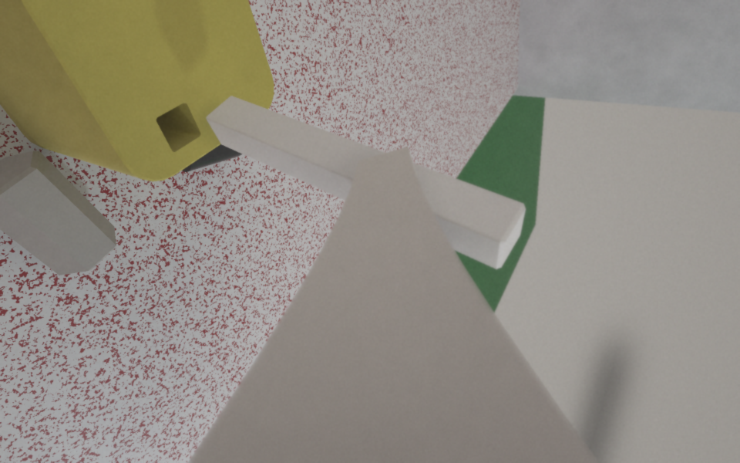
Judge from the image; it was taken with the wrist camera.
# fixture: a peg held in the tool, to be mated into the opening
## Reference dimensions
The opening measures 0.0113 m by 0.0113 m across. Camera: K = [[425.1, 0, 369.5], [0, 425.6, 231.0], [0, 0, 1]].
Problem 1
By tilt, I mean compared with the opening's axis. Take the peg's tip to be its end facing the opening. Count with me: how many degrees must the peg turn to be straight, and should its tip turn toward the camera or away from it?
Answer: 2 degrees, away from the camera.
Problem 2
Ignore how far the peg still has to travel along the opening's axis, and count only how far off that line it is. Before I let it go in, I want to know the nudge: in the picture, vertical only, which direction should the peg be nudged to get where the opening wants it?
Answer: Down
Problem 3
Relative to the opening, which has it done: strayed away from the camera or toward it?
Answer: away
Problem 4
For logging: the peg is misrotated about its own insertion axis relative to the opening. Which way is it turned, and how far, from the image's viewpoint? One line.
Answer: counterclockwise 11 degrees
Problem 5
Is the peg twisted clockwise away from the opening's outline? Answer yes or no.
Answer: No
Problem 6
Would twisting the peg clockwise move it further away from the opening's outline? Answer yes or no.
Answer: No
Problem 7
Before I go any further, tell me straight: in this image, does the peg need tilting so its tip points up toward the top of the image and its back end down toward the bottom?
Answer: No
